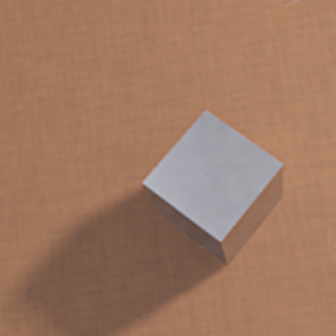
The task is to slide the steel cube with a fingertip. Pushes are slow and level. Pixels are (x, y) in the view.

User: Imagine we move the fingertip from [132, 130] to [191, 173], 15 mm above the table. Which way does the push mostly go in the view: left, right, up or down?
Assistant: right

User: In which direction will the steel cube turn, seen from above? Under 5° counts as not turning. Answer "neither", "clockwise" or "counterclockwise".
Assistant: neither
